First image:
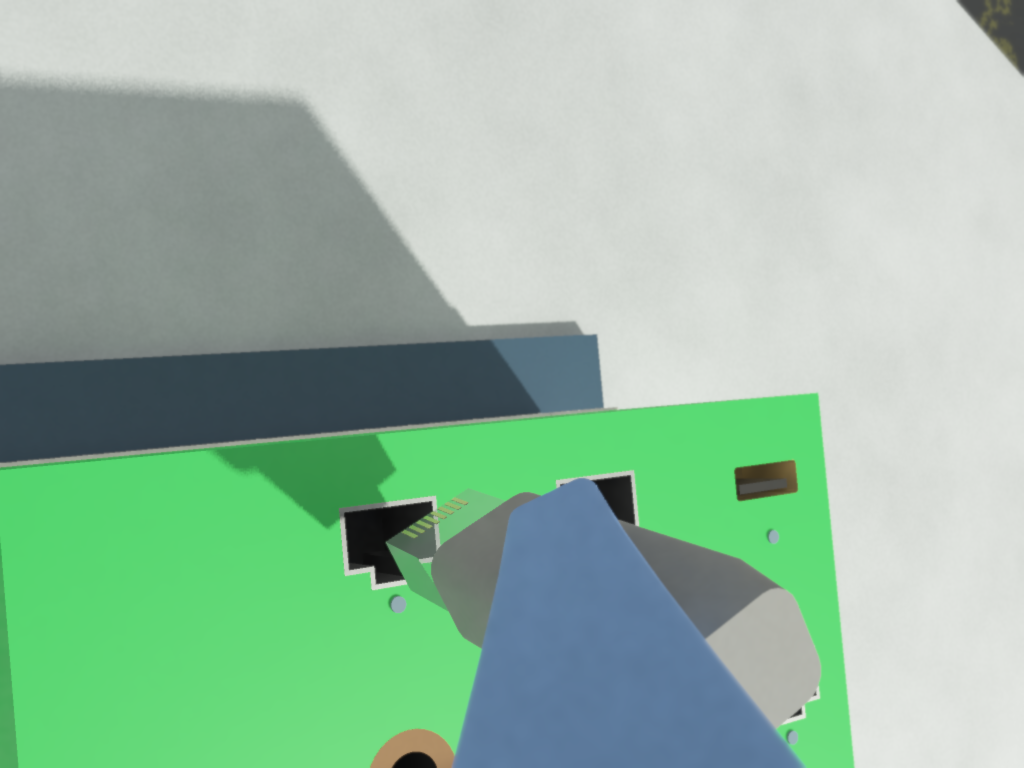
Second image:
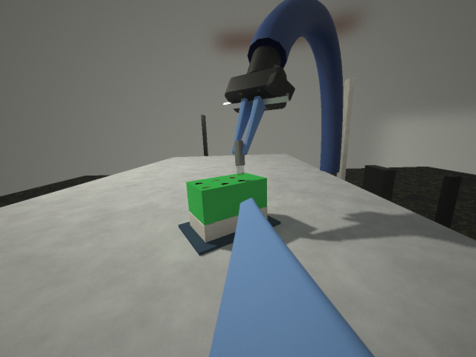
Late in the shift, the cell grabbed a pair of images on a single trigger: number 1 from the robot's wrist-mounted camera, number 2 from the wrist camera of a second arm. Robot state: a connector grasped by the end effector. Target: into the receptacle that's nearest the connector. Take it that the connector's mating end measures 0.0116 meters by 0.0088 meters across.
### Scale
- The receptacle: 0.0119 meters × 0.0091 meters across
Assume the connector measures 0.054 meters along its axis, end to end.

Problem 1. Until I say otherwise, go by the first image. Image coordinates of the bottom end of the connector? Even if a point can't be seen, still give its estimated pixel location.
(438, 538)
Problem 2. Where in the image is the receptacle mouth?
(391, 534)
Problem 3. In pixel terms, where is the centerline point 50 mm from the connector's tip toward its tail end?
(713, 661)
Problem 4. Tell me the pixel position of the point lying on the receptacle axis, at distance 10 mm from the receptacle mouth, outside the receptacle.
(429, 538)
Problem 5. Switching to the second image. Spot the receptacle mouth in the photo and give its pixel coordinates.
(241, 180)
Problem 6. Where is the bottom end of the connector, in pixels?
(240, 174)
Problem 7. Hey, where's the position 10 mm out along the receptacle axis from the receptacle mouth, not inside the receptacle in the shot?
(241, 174)
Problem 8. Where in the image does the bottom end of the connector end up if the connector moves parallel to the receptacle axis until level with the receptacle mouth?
(241, 180)
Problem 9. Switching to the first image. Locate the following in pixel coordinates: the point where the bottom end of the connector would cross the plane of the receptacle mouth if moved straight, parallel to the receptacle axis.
(400, 534)
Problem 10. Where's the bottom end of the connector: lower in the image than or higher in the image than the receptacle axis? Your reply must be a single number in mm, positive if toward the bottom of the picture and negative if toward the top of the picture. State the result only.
-0.1
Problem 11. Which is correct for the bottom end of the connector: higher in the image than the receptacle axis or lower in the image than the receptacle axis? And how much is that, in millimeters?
Higher, 0.1 mm
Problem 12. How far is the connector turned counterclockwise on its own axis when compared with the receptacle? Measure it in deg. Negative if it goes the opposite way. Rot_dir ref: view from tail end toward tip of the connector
26
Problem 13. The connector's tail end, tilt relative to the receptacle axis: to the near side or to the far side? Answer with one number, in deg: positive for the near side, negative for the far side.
2
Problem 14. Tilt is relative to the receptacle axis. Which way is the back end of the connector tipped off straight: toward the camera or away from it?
The back end is tipped toward the camera.
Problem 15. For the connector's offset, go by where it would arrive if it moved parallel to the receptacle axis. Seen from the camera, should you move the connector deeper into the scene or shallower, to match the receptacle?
Shallower
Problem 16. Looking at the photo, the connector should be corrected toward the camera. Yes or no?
Yes
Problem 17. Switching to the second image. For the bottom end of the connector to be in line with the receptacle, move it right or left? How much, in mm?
Right, 1.1 mm
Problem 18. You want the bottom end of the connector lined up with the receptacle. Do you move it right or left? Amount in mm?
Right, 1.1 mm
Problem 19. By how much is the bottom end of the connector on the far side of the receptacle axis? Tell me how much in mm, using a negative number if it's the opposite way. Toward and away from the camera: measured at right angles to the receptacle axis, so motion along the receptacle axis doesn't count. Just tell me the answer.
-0.5
